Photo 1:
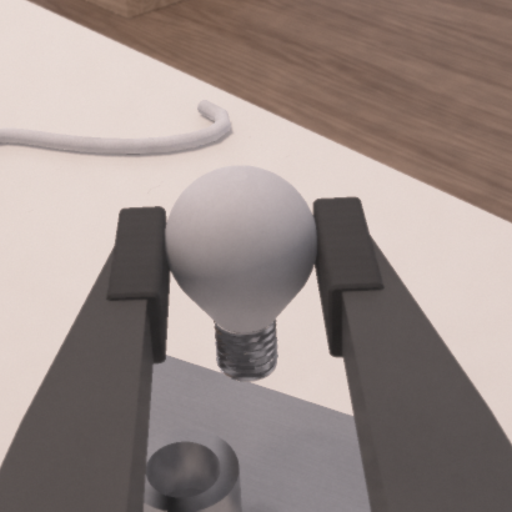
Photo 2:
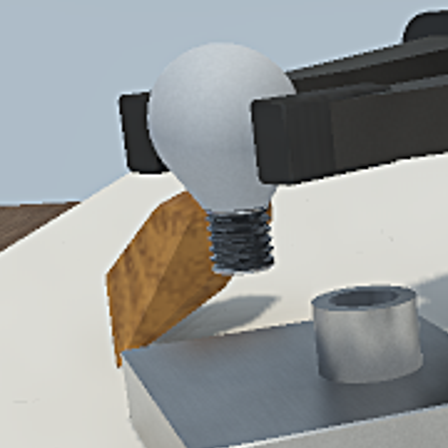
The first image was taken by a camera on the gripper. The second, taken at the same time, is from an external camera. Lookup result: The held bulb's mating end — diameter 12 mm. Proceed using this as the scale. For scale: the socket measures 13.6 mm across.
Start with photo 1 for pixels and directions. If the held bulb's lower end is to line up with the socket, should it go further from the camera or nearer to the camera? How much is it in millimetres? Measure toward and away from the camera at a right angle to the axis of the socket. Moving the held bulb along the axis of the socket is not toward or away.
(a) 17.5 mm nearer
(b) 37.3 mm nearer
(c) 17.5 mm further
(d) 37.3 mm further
a
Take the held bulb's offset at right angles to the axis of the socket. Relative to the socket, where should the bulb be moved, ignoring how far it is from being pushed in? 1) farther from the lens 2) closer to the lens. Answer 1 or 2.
2
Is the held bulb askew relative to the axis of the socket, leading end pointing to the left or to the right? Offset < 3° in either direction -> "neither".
neither
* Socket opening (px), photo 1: (183, 468)
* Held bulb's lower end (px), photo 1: (247, 362)
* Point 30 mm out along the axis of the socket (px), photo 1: (170, 336)
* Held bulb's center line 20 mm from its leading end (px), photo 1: (242, 277)
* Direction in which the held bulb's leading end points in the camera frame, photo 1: [0.09, 0.89, 0.45]
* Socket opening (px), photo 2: (364, 297)
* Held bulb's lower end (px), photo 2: (243, 268)
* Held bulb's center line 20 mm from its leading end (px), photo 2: (231, 162)
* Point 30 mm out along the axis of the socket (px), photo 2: (349, 144)
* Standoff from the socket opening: 8.7 mm
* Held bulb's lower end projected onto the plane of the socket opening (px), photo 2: (249, 312)
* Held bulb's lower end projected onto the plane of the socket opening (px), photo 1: (249, 397)
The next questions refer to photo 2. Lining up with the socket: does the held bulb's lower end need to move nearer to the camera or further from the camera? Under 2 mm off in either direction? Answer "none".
Further
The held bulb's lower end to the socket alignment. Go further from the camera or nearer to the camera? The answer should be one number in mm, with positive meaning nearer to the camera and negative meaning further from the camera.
-3.2
